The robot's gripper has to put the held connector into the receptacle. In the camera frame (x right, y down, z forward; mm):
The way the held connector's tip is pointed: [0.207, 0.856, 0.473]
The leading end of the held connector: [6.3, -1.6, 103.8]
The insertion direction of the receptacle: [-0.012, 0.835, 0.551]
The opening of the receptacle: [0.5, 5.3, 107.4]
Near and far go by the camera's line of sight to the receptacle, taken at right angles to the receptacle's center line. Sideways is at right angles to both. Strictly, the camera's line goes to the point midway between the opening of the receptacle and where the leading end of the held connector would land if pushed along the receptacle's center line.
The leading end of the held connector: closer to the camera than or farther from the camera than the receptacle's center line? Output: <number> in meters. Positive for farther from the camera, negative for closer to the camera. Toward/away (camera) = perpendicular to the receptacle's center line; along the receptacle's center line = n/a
0.0010

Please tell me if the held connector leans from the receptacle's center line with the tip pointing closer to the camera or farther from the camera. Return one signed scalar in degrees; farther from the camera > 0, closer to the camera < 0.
-4

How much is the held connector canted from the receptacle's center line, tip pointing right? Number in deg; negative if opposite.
13

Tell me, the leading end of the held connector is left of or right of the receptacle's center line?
Right
